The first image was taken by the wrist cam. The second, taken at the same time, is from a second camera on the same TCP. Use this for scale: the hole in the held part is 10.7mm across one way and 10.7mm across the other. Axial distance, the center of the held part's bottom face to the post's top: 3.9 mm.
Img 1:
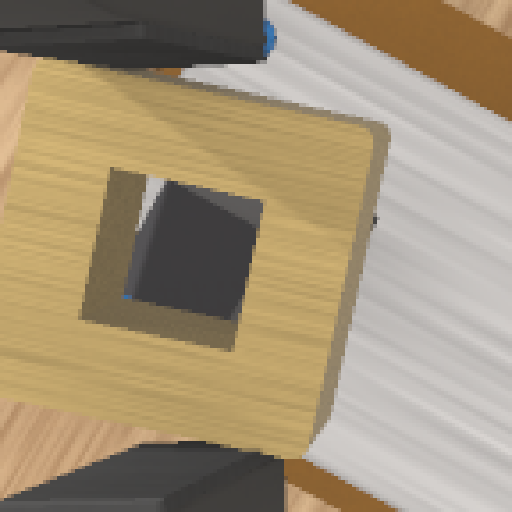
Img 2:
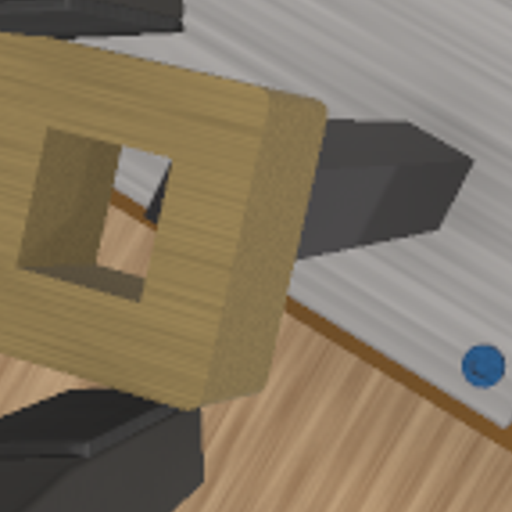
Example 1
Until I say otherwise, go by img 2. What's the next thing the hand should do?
Swing the held part's tail end 3.5° down in the image, pivoting on its leading end. Roll it 16.1° clockwise, as seen from its tail end. Move the held part 1.3 mm up in the image and 2.3 mm closer to the camera. Then push it straight on.
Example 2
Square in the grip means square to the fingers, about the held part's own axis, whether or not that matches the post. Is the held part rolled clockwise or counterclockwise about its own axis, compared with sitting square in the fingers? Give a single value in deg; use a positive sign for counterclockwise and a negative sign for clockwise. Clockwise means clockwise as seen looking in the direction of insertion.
-15.1
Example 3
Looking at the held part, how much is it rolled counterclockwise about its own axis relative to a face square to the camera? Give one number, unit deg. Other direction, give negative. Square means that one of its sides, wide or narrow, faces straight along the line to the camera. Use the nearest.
-12.5
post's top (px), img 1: (191, 261)
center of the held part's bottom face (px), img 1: (207, 243)
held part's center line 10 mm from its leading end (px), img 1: (175, 258)
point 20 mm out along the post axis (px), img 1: (113, 277)
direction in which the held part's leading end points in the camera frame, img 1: [-0.03, -0.06, 1.00]
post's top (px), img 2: (213, 194)
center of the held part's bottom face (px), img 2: (167, 215)
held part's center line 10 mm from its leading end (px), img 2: (101, 214)
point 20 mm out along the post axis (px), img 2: (90, 205)
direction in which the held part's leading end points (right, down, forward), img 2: [0.28, 0.05, 0.96]
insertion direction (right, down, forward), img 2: [0.25, 0.00, 0.97]
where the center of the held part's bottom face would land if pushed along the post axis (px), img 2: (189, 212)
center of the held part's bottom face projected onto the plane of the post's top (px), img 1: (219, 241)
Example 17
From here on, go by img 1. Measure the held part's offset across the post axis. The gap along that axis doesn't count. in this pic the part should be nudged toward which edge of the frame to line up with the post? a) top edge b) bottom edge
b
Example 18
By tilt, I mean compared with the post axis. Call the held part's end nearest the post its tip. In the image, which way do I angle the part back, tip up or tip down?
Tip down
